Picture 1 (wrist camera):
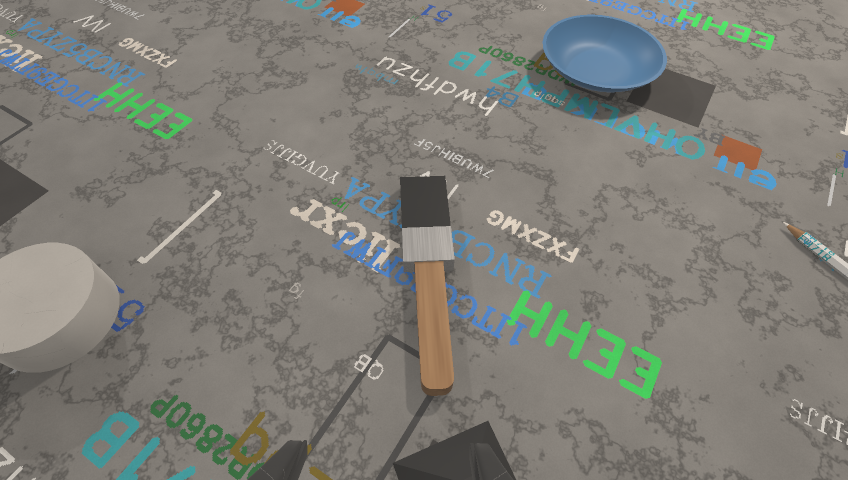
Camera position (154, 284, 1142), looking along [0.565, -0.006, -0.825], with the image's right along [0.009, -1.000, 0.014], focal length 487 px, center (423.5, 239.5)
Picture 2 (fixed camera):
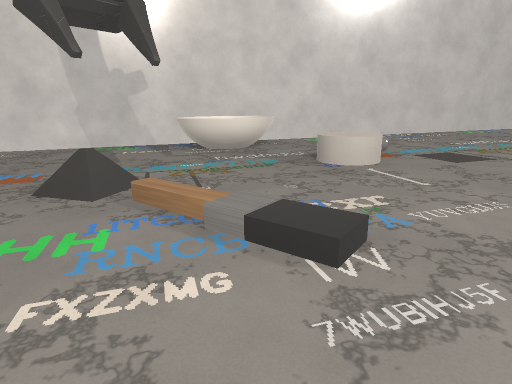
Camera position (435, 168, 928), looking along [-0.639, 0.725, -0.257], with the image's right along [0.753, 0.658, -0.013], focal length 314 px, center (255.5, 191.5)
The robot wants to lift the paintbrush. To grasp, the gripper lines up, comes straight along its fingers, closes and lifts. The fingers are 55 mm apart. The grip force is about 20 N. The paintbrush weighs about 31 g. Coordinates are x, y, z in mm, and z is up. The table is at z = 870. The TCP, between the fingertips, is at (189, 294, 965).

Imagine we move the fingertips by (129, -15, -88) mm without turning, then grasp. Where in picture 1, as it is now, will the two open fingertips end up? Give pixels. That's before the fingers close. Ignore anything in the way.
(386, 260) and (472, 262)

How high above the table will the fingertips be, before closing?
7 mm

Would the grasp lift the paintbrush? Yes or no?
Yes

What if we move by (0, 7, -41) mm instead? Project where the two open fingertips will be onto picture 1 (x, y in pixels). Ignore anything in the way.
(309, 468) and (443, 470)

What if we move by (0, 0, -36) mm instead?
(323, 466) and (461, 468)
